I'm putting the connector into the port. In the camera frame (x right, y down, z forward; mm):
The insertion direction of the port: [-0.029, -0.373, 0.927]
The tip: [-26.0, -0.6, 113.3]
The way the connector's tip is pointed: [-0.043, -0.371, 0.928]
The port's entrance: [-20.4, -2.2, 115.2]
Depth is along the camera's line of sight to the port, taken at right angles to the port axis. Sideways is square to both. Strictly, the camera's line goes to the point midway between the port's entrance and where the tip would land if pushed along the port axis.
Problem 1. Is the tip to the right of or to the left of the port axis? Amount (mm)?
left, 4.7 mm

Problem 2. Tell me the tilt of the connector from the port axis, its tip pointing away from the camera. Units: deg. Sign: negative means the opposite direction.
0

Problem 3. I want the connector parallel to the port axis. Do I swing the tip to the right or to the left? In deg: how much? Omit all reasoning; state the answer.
right, 1°

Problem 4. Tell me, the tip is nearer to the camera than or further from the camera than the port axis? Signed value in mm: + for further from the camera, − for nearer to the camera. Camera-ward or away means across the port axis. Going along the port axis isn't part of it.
+3.2
